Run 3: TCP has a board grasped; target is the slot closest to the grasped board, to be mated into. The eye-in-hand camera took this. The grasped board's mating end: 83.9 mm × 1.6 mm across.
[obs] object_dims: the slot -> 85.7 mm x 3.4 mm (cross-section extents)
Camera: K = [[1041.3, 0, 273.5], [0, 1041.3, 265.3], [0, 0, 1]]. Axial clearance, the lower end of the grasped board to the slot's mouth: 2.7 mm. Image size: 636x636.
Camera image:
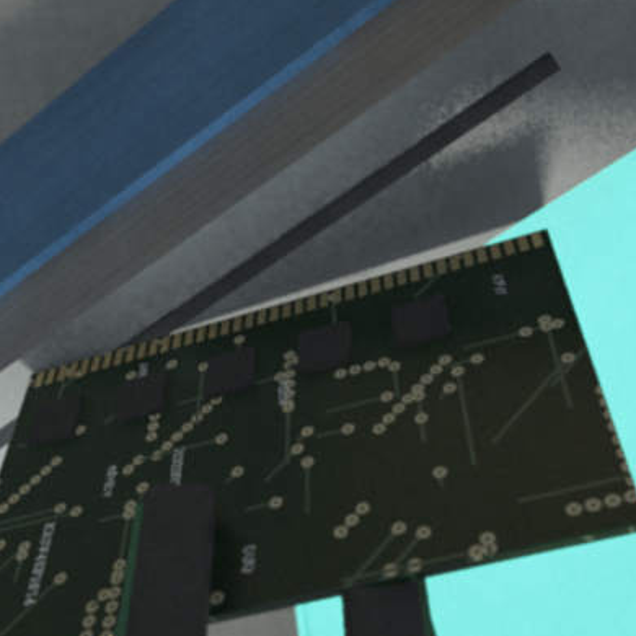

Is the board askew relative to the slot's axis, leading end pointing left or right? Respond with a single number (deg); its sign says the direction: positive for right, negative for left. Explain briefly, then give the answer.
Leading end at (276, 308)
50 mm back along its center line: (264, 575)
If it were straight, that would be at (279, 569)
The difference has a component of 15.3 px left
At about 8.8 px/mm, that's 15.3 / 8.8 = 1.7 mm
Its rear end leans asin(1.7 / 50) = 2° that way, so its leading end points right
Answer: 2
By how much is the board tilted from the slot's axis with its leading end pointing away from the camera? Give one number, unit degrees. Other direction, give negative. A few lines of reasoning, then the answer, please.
Leading end at (276, 308)
50 mm back along its center line: (264, 575)
If it were straight, that would be at (279, 569)
The difference has a component of 6.0 px away from the camera
At about 5.86 px/mm, that's 6.0 / 5.86 = 1.0 mm
Its rear end leans asin(1.0 / 50) = 1° that way, so its leading end points towards the camera
Answer: -1
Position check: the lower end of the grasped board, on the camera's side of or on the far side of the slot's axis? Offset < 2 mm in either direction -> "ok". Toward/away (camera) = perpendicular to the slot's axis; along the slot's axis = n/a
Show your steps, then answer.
Leading end at (276, 308), slot at (304, 230)
Gap along the axis ≈ 2.7 mm
Pushed straight in, it lands at (275, 298)
Its miss has a component of 66.0 px away from the camera
Scale that way ≈ 5.46 px/mm
Offset = 66.0 / 5.46 = 12.1 mm
Answer: far side
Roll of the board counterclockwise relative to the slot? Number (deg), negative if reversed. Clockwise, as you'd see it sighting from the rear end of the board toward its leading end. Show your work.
Across its leading end, its midline runs from (44, 373) to (534, 235)
Matched to the slot, that would run from (90, 424) to (500, 167)
So it's rolled about 18° clockwise
Answer: -18
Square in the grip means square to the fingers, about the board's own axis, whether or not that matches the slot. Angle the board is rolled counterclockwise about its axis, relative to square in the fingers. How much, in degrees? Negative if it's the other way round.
21
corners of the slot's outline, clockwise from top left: (92, 364), (546, 52), (559, 70), (106, 377)
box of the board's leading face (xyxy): [42, 230, 536, 377]
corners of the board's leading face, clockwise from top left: (42, 370), (533, 230), (536, 239), (47, 377)
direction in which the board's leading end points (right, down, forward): [0.03, -0.58, 0.82]
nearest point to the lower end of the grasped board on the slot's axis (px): (305, 240)
